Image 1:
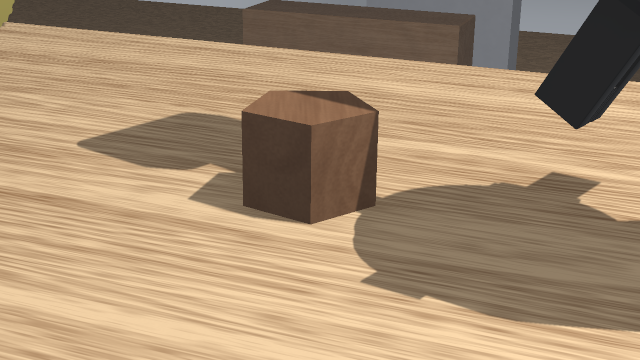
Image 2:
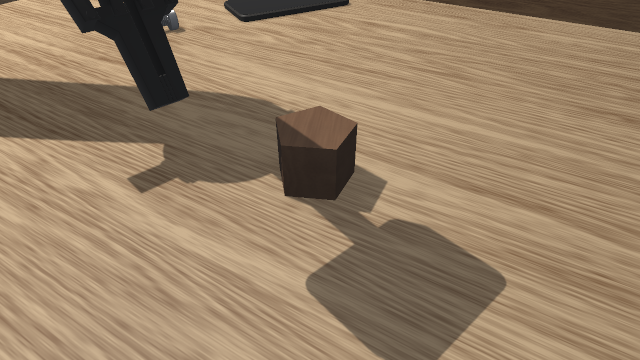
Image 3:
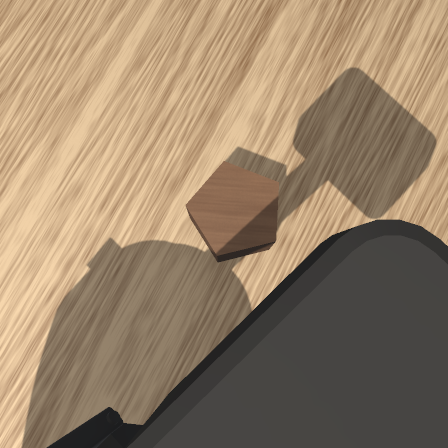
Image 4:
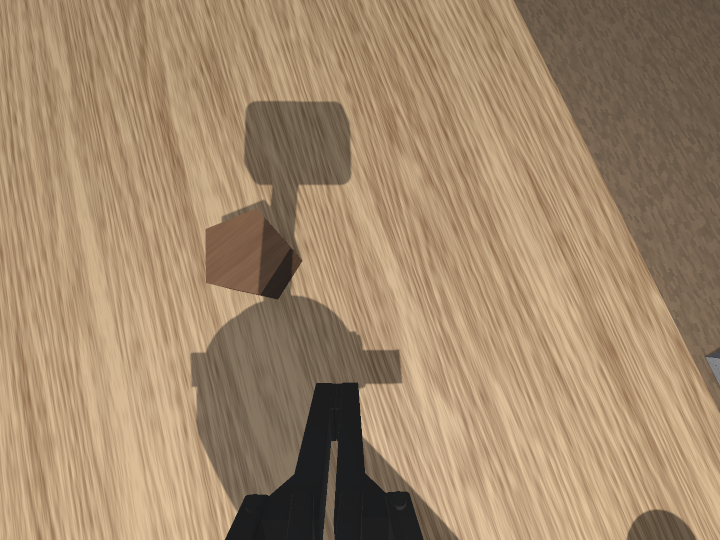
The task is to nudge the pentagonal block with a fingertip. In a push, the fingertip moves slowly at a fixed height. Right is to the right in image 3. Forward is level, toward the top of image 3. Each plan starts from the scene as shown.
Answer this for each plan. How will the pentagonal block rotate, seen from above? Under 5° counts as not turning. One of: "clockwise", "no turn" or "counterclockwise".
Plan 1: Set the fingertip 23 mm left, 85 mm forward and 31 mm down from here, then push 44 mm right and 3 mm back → counterclockwise
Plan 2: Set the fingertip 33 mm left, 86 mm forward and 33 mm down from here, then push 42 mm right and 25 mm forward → clockwise
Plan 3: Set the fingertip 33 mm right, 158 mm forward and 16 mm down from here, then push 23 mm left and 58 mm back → counterclockwise
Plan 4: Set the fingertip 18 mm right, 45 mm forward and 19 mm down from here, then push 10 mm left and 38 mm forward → clockwise
